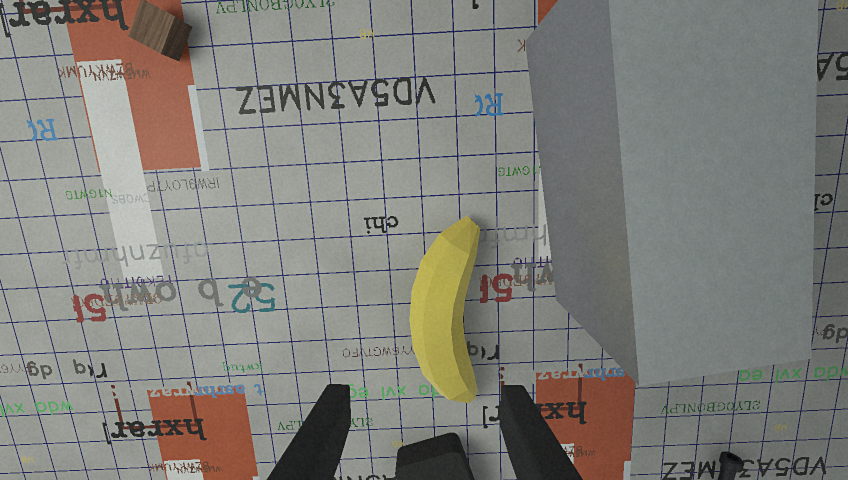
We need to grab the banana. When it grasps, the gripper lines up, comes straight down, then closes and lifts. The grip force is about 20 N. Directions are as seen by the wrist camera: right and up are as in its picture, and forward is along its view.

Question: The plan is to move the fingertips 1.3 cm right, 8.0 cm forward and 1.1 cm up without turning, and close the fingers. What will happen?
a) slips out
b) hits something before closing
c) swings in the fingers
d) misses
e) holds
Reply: e

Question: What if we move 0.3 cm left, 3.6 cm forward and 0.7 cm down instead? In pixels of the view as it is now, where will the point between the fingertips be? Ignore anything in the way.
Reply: (419, 388)

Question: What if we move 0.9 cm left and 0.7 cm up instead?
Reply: (402, 387)
